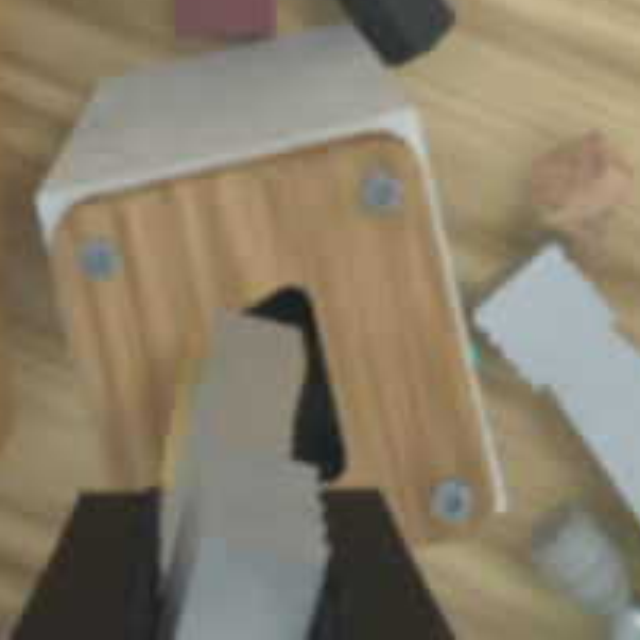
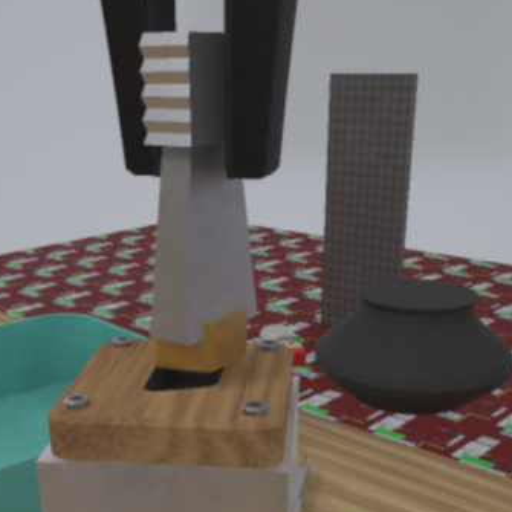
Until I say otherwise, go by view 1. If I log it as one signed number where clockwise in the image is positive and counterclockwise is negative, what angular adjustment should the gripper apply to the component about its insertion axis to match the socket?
-28°
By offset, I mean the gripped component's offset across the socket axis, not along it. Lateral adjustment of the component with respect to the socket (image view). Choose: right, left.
Right
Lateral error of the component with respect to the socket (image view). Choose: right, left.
Left
